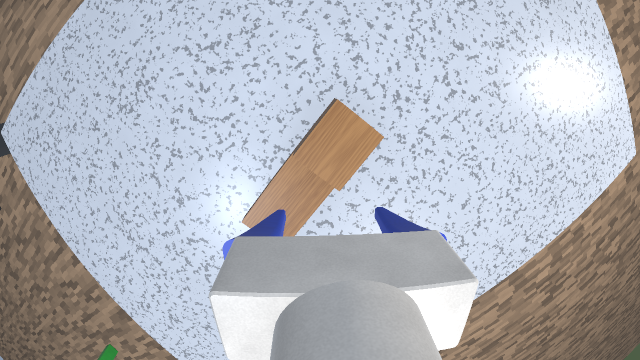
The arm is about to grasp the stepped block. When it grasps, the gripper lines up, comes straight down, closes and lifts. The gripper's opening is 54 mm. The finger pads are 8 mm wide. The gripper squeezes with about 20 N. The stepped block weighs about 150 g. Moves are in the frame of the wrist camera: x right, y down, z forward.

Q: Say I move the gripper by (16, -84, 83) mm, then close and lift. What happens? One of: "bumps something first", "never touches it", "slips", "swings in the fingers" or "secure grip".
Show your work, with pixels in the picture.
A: Open fingertips: (314, 109) and (374, 109)
Their height above the table: 47 mm
Way in: clear.
Between the pads: nothing. They close 8 mm short of it.
Answer: never touches it

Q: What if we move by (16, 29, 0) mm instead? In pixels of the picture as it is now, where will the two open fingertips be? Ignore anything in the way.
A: (312, 262) and (398, 258)

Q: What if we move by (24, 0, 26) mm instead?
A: (324, 211) and (401, 208)
